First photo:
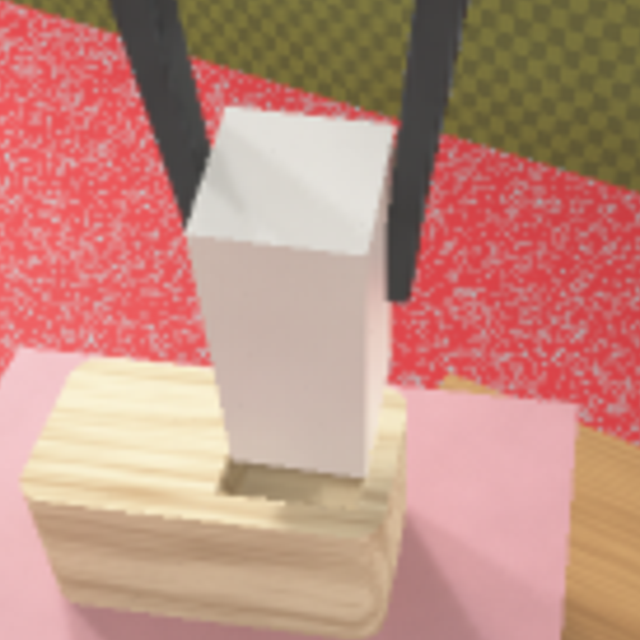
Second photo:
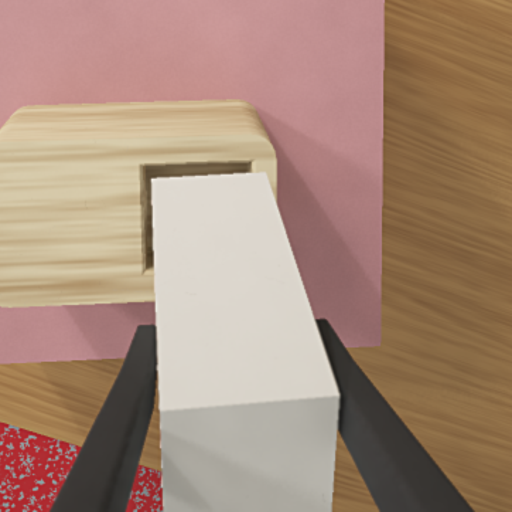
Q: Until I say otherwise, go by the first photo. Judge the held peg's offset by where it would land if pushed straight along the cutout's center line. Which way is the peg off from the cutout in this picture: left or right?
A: right

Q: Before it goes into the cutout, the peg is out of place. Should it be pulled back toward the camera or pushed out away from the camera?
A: Pulled back

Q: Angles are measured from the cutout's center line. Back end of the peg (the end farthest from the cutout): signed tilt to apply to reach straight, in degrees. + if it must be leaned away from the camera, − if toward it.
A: 11.6°
